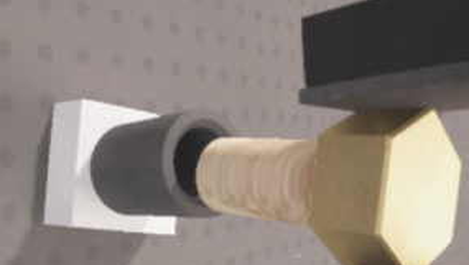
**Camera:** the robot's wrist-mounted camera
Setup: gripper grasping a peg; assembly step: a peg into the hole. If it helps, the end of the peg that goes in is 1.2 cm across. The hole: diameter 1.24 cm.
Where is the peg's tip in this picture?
[224, 174]

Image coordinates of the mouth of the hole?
[206, 162]

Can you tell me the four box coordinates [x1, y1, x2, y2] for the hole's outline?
[177, 125, 233, 199]

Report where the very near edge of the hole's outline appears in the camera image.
[177, 164]

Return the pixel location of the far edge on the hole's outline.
[233, 161]

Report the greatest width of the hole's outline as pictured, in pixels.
74 px

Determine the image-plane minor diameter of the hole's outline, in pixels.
56 px

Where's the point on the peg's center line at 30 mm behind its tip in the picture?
[379, 190]

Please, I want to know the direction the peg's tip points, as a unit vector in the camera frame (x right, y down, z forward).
[-0.57, -0.10, 0.82]

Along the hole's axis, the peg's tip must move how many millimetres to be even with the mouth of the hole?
3 mm

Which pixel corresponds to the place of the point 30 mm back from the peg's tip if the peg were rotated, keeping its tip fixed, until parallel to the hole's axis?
[380, 166]

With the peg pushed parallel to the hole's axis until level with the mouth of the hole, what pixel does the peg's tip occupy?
[212, 175]

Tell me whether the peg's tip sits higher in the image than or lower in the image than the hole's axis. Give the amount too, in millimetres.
lower, 2 mm

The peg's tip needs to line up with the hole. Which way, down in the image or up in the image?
up

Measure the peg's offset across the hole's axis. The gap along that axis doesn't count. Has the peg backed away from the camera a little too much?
Yes

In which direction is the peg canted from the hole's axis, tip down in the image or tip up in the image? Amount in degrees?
up, 6°

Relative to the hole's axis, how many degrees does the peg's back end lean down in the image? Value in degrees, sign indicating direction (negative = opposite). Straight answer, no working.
6
